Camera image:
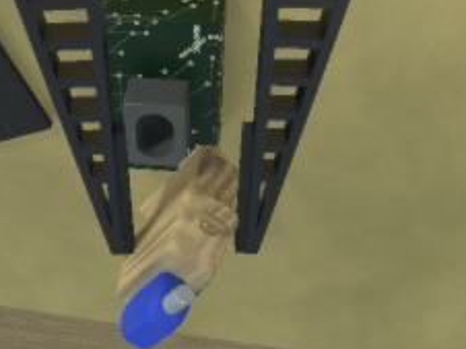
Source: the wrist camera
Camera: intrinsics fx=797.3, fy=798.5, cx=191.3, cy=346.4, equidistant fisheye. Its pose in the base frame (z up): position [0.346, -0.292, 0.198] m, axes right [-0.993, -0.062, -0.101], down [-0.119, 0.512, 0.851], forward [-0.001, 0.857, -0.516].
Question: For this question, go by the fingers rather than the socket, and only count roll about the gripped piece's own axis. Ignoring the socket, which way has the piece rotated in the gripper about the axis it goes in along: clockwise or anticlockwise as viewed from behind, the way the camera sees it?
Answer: clockwise

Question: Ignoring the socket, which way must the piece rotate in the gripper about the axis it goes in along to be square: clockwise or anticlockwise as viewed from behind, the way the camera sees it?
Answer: anticlockwise

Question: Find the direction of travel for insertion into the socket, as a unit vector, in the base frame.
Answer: [0.00, 0.00, -1.00]

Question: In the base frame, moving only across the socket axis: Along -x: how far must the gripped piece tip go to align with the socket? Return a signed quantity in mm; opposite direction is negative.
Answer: -15.3

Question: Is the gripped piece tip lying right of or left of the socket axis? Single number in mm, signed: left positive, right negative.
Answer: -14.2

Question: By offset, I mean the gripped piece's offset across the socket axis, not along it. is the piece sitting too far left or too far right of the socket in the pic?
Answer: too far right

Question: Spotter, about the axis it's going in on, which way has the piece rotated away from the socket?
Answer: Clockwise

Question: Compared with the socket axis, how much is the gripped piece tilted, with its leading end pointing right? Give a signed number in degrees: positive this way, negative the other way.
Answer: +8

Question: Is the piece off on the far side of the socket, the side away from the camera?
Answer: No

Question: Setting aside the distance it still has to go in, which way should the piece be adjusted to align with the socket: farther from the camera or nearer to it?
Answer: Farther

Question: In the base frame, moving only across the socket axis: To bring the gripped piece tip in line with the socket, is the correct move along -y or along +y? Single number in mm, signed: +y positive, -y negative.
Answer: +16.6

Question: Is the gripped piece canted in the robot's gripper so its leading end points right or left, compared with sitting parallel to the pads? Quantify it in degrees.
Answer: 15 degrees right

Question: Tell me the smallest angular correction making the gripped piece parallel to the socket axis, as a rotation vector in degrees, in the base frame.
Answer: [1, -8, 0]

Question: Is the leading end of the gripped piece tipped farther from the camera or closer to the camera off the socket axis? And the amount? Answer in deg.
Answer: 1 degree closer

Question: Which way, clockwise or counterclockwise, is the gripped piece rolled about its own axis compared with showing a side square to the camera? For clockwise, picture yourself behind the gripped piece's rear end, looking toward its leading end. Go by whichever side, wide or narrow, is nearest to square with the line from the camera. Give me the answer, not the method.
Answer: Clockwise

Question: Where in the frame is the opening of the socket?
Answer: (154, 136)

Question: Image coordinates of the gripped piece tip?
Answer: (203, 164)

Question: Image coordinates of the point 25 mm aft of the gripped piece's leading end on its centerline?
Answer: (178, 239)

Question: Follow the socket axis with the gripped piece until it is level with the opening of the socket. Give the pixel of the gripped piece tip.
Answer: (212, 99)

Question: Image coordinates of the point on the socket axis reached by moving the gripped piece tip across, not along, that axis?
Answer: (142, 201)
